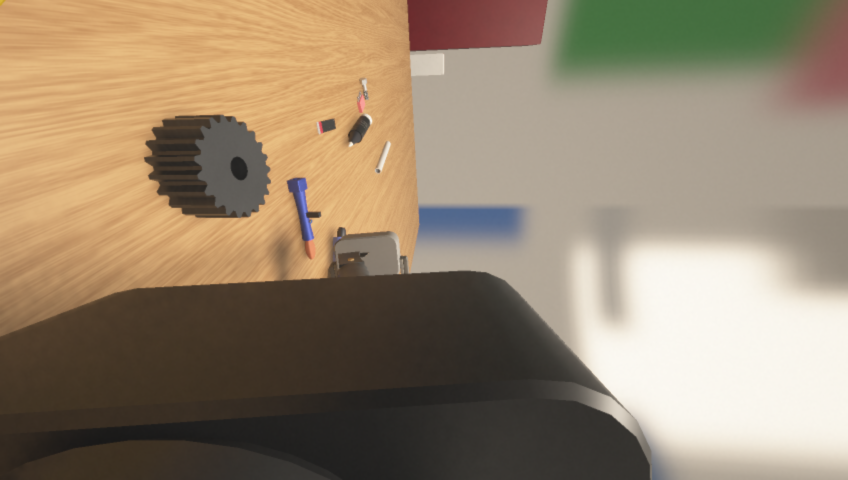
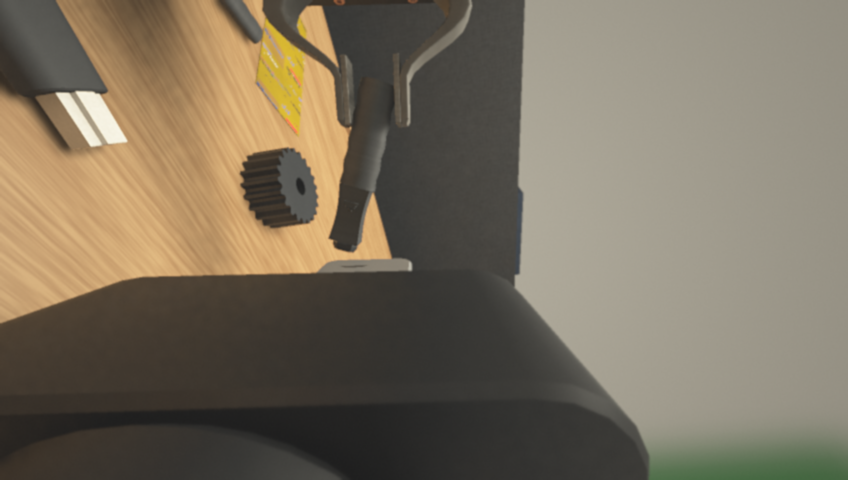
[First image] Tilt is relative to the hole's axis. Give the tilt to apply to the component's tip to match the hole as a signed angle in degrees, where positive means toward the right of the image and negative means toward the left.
+16°
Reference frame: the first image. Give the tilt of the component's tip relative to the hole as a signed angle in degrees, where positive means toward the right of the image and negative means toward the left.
-16°
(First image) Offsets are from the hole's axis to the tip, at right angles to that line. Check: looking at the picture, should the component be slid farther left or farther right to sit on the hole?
Farther right
